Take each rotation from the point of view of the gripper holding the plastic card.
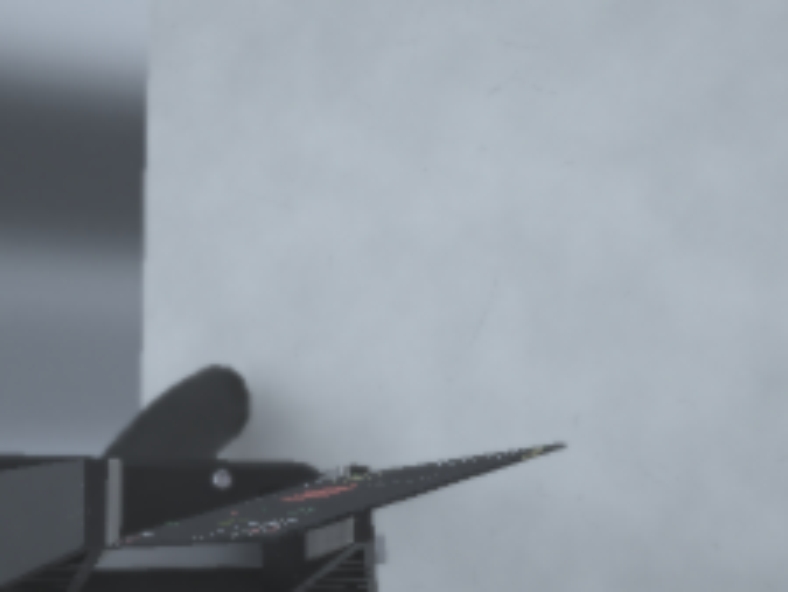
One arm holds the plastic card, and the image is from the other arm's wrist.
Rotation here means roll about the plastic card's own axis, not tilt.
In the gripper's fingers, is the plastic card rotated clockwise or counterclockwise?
Clockwise
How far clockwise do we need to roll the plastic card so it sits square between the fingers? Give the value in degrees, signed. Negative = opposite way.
-16.0
